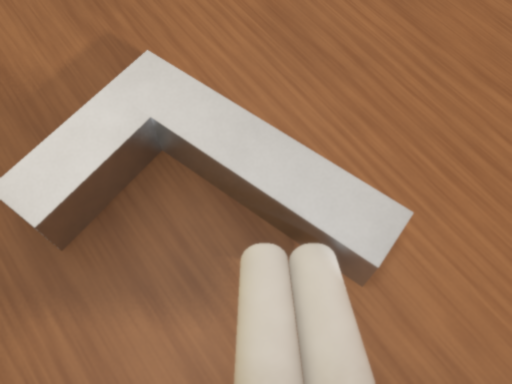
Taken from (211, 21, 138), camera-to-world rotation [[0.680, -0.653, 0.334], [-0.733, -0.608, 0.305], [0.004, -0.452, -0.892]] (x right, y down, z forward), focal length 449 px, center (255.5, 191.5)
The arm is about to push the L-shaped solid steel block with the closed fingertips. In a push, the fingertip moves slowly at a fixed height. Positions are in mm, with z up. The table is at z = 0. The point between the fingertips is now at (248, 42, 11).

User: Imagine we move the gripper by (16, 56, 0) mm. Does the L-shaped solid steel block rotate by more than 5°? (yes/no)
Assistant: yes

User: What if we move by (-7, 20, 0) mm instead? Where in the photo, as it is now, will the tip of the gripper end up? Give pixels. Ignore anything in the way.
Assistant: (223, 232)
